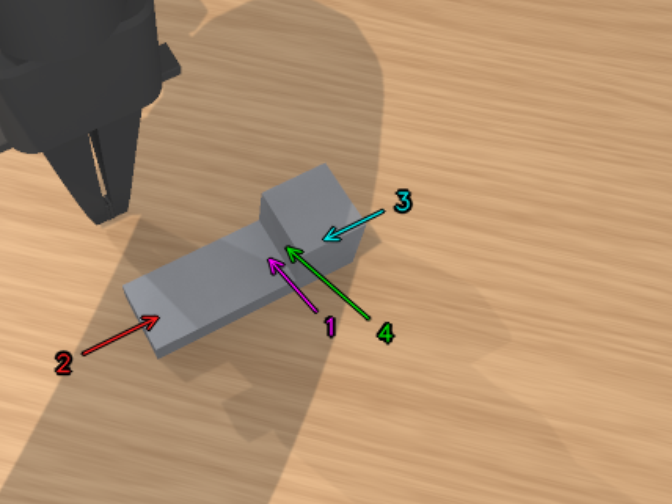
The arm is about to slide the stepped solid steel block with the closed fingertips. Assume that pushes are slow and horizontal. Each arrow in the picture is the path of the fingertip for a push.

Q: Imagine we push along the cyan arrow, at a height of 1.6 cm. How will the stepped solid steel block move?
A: It slides along with almost no turn.
